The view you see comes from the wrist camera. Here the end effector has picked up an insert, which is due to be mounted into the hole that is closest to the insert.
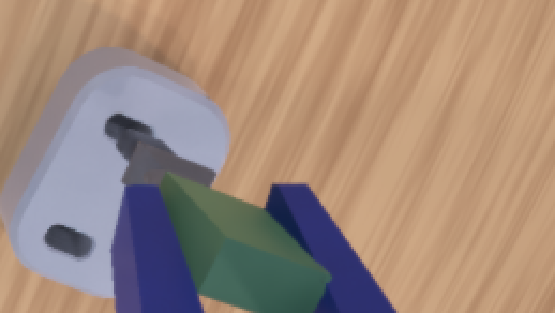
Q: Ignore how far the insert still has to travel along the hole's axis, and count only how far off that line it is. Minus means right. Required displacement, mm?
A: -1 mm

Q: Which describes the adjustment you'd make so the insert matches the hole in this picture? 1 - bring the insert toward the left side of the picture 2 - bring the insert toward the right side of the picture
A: 2

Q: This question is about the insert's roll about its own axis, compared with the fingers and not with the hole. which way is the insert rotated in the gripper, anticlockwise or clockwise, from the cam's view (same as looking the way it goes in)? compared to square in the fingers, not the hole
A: clockwise

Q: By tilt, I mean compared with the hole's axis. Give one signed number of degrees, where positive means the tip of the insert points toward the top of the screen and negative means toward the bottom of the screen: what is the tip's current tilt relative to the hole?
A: -3.4

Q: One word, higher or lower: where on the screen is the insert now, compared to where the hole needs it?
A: higher

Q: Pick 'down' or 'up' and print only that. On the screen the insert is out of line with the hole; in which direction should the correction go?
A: down

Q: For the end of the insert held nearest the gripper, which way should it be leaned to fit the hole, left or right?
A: left
